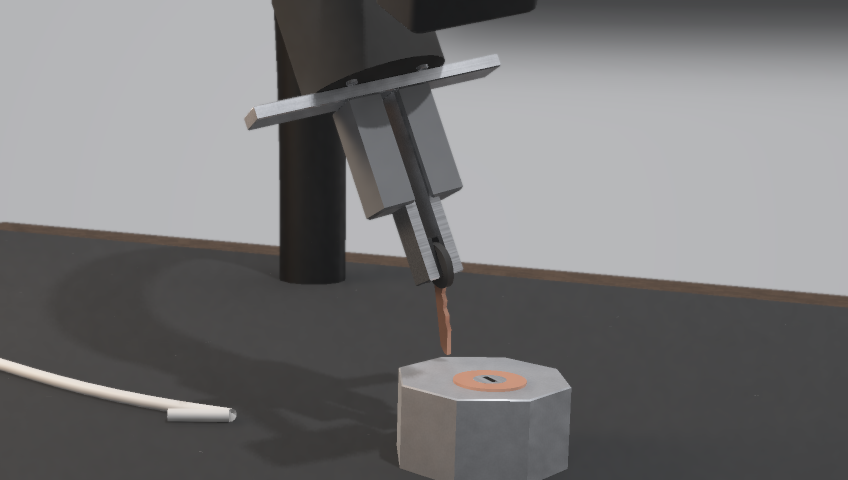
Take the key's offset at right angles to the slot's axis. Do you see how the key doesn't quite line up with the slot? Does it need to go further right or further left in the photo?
It needs to go further right.

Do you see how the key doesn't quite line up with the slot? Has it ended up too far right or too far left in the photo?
It's ended up too far left.

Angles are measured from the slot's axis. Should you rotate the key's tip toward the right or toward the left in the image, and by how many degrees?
Toward the left, 6°

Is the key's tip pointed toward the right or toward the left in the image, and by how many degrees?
Toward the right, 6°

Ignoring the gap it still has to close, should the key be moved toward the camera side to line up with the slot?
Yes

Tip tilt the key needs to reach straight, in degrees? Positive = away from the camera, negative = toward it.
-14°

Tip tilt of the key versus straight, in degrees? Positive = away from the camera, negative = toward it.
+14°
